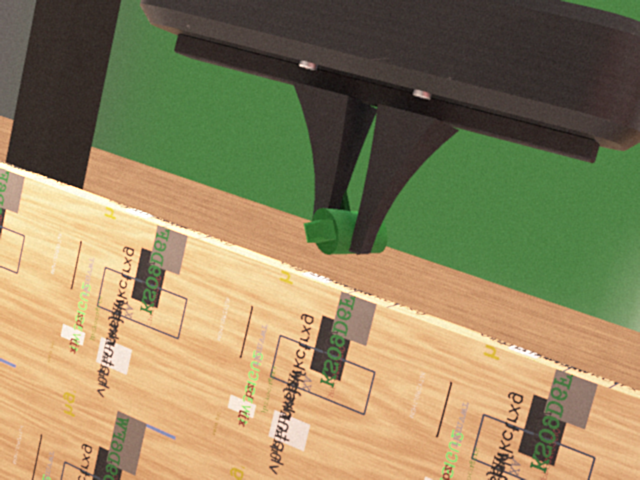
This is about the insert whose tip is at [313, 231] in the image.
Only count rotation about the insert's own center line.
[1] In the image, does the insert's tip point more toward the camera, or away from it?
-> toward
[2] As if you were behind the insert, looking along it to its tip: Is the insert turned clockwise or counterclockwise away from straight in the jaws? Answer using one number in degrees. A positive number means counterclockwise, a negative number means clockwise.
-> -27
